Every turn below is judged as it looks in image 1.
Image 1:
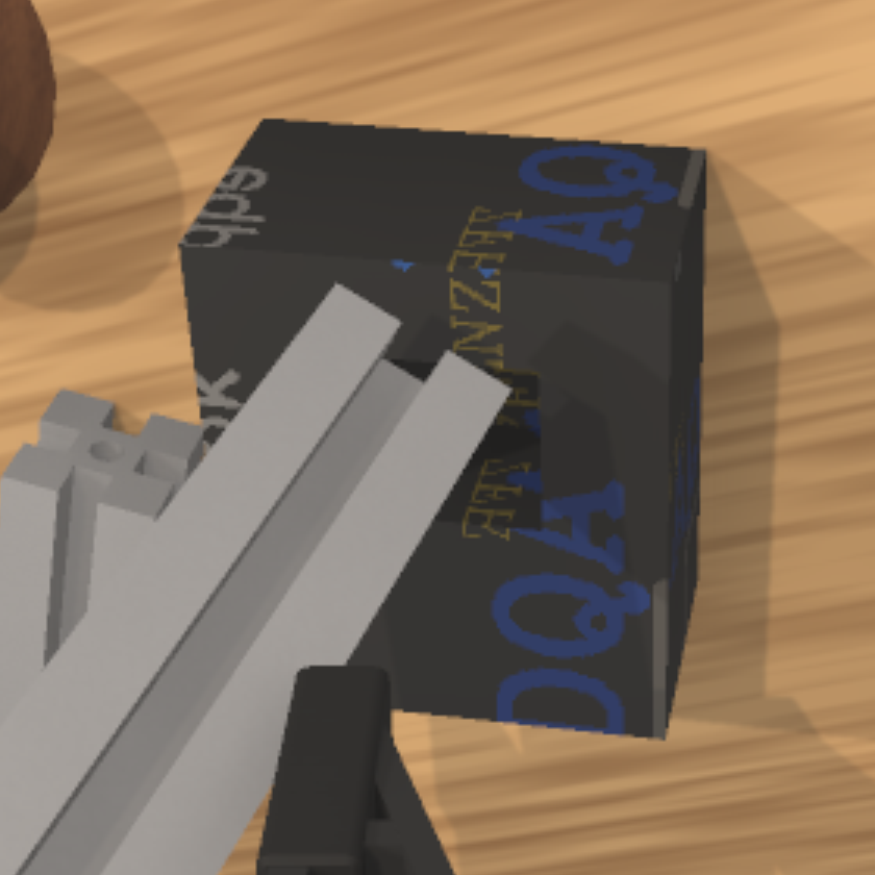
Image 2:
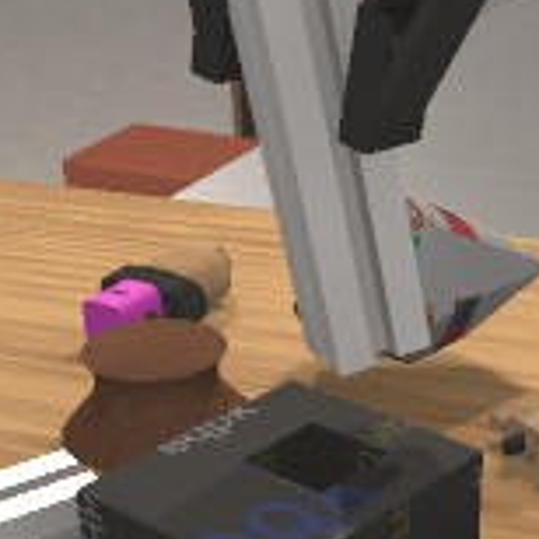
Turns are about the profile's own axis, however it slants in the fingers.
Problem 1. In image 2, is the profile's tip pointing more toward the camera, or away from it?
away
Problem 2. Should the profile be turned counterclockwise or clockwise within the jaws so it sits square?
counterclockwise
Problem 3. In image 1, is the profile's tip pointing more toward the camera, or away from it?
away
